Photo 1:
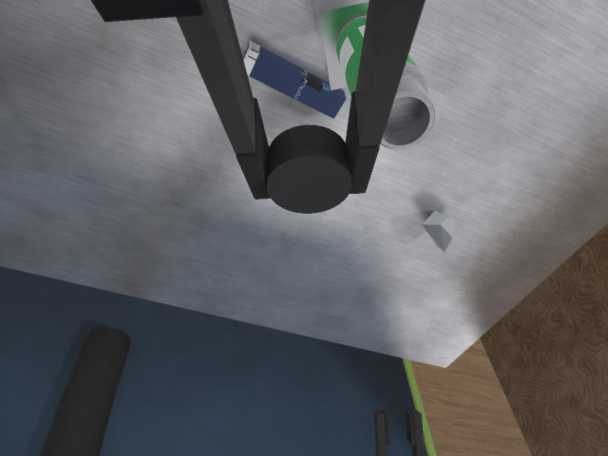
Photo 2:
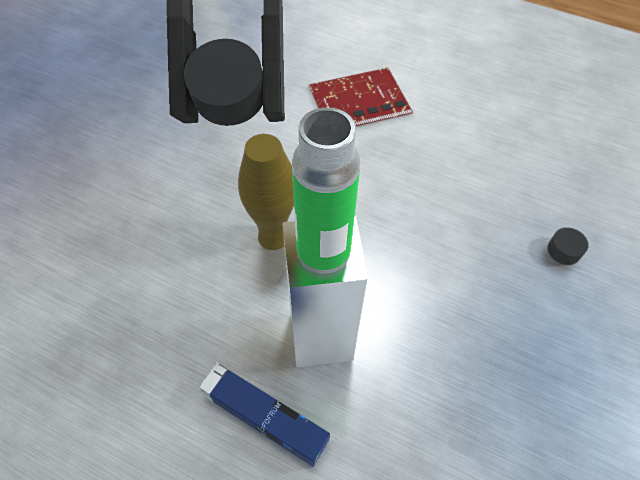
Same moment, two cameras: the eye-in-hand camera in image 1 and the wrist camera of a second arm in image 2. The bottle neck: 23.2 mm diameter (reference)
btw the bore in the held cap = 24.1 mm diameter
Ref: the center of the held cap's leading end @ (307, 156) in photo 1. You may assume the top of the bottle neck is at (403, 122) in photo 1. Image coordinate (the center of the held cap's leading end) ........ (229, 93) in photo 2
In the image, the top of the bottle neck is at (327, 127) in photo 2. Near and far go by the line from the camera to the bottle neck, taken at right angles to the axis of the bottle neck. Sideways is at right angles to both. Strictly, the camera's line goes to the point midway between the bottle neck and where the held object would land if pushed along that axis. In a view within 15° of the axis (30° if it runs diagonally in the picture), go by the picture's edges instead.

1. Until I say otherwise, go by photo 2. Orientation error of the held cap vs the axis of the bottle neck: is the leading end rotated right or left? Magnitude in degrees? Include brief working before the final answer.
Leading end at (229, 93)
10 mm back along its center line: (224, 78)
If it were straight, that would be at (226, 72)
The difference has a component of 1.3 px left
At about 2.84 px/mm, that's 1.3 / 2.84 = 0.5 mm
Its rear end leans asin(0.5 / 10) = 3° that way, so its leading end points right
Answer: 3 degrees right

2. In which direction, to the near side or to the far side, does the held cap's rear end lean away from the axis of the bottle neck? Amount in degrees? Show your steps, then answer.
Leading end at (229, 93)
10 mm back along its center line: (224, 78)
If it were straight, that would be at (226, 72)
The difference has a component of 4.8 px to the near side
At about 1.94 px/mm, that's 4.8 / 1.94 = 2.5 mm
Its rear end leans asin(2.5 / 10) = 14° that way, so its leading end points to the far side
Answer: 14 degrees to the near side

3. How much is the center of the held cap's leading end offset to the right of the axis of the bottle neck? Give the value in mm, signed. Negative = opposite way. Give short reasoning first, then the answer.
Leading end at (229, 93), bottle neck at (327, 127)
Gap along the axis ≈ 18.4 mm
Pushed straight on, it lands at (235, 128)
Its miss has a component of 91.3 px left
Scale that way ≈ 2.51 px/mm
Offset = 91.3 / 2.51 = 36.4 mm
Answer: -36.4
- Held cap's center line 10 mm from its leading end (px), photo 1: (308, 177)
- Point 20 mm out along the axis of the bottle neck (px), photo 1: (417, 148)
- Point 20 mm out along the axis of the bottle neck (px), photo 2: (328, 89)
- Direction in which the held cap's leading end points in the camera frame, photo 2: [0.02, 0.30, 0.95]
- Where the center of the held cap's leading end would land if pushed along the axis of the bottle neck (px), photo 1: (304, 131)

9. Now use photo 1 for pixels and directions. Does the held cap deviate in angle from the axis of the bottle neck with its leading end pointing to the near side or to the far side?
Near side

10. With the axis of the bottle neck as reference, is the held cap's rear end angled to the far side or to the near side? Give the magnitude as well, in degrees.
13 degrees to the far side
